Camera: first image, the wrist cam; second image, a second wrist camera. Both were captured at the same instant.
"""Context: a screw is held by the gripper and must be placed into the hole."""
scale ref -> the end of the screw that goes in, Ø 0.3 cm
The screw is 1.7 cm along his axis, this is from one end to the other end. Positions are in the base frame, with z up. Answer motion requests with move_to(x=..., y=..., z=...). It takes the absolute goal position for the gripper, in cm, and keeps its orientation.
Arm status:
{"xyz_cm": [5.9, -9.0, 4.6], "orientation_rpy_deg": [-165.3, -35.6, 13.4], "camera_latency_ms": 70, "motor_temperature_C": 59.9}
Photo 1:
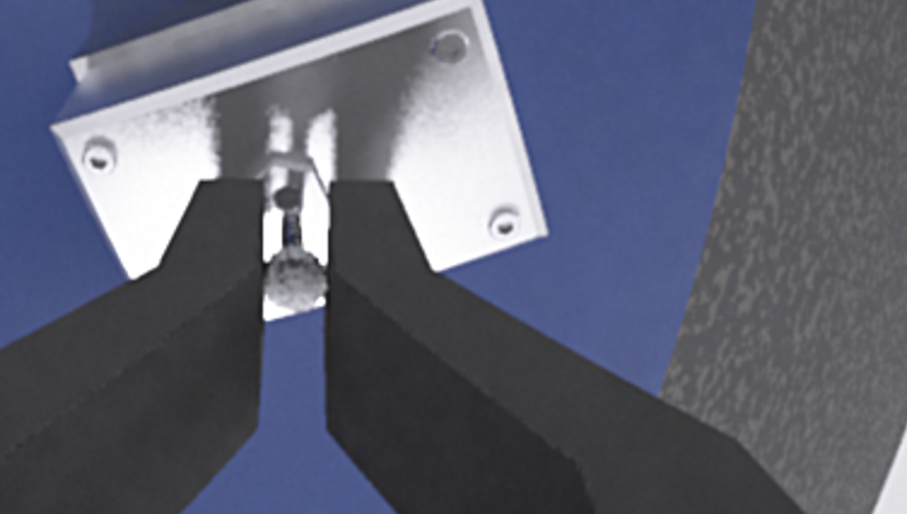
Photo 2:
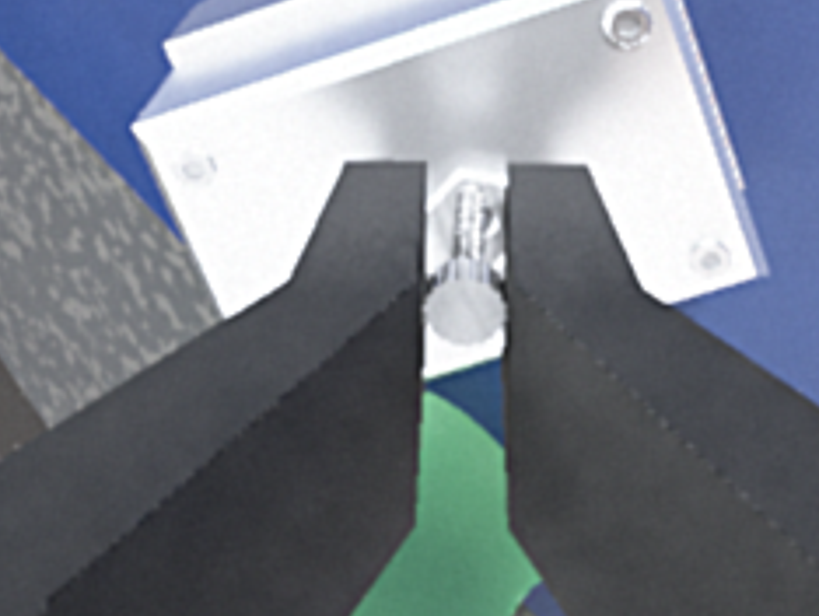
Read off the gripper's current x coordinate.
5.9 cm

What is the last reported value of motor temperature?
59.9 C
